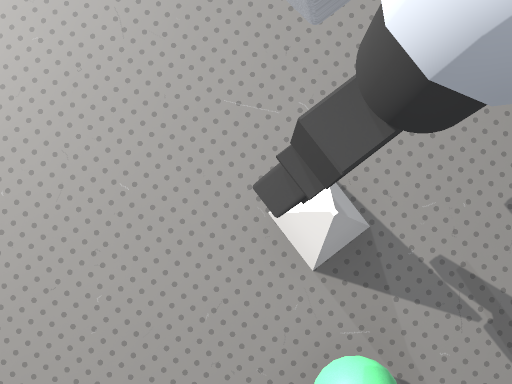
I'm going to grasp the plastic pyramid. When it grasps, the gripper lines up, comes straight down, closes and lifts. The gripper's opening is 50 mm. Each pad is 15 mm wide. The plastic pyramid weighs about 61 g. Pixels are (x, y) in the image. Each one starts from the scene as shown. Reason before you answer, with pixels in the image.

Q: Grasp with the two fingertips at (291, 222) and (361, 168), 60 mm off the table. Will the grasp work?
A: Way in: clear.
The fingers overlap it by 20 mm from their tips.
Width at the pads: 15 mm
Once gripped, the pads press on it about 15° from head-on.
Weight: about 61 g
Center of mass: (322, 217), 5 mm horizontally from the middle of where it's gripped
The pads can hold that.
Answer: Yes.

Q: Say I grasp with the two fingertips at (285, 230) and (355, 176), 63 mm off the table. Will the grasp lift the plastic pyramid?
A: Way in: clear.
The fingers overlap it by 21 mm from their tips.
Width at the pads: 13 mm
Once gripped, the pads press on it about 15° from head-on.
Weight: about 61 g
Center of mass: (322, 217), 4 mm horizontally from the middle of where it's gripped
The pads can hold that.
Answer: Yes.
